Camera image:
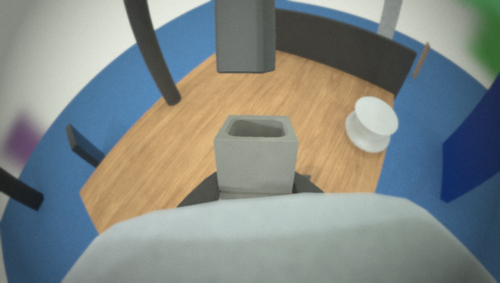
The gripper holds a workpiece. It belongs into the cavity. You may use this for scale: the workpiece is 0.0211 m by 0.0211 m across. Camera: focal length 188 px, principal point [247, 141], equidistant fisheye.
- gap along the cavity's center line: 27.3 mm

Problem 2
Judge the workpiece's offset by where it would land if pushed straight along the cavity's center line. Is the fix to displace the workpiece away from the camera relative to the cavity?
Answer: Yes

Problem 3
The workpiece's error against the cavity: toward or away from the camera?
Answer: Toward
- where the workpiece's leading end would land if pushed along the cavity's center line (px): [248, 129]

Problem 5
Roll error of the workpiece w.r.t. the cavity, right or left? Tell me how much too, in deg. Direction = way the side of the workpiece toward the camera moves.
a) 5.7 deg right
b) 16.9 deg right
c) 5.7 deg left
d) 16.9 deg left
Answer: d

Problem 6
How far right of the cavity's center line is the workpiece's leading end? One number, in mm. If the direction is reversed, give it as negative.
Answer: -4.5
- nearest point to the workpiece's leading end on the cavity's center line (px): [257, 70]
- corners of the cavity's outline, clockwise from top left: [234, 117], [281, 117], [286, 136], [225, 135]

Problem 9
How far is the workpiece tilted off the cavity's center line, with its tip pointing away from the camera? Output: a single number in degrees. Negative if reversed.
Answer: 0.6

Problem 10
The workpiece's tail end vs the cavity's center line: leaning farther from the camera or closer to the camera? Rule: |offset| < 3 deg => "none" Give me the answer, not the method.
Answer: none

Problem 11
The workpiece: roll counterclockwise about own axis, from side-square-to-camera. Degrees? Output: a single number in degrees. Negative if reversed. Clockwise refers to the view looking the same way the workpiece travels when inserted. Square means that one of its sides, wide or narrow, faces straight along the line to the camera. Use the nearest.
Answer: -22.1

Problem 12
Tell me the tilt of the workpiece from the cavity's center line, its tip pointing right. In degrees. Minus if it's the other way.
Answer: 0.1
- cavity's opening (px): [257, 125]
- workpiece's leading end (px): [247, 71]
